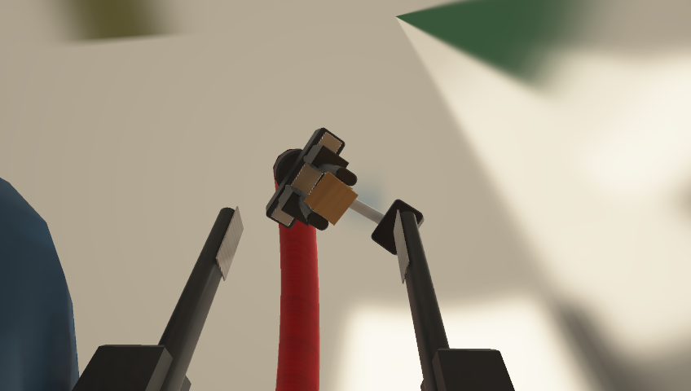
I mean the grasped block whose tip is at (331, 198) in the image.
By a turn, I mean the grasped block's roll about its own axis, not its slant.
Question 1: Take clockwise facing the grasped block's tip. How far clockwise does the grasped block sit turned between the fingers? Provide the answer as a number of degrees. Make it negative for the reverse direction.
6
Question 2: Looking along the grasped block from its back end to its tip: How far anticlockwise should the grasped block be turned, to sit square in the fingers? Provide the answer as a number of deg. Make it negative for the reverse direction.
-6
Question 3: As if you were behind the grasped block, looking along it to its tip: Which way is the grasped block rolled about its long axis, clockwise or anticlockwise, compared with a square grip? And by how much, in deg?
anticlockwise, 6 deg
